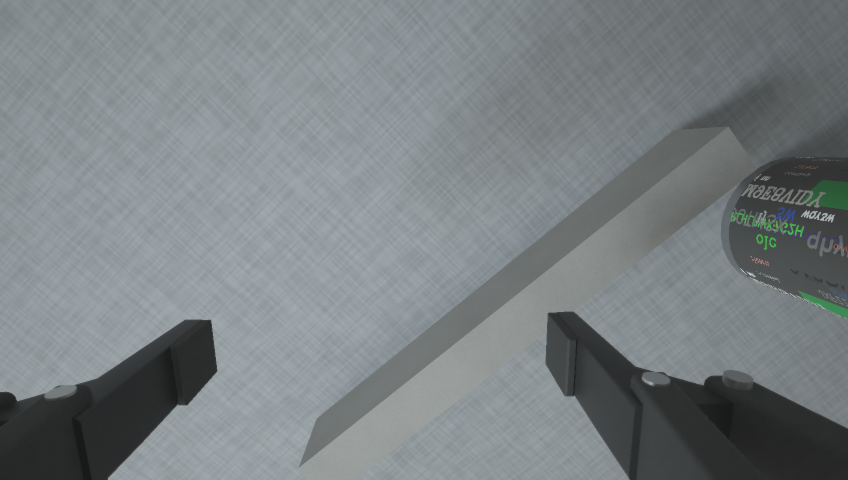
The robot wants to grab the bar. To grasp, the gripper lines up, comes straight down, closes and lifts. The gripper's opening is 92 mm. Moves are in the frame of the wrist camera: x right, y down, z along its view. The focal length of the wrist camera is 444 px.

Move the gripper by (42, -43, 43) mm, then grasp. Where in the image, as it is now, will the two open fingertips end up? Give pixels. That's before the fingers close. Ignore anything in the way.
(381, 201) and (625, 197)

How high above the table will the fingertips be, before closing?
10 mm

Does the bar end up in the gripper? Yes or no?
No

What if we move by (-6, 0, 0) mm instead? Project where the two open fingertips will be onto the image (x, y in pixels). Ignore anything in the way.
(194, 345) and (525, 338)

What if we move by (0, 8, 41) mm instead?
(267, 339) and (515, 334)
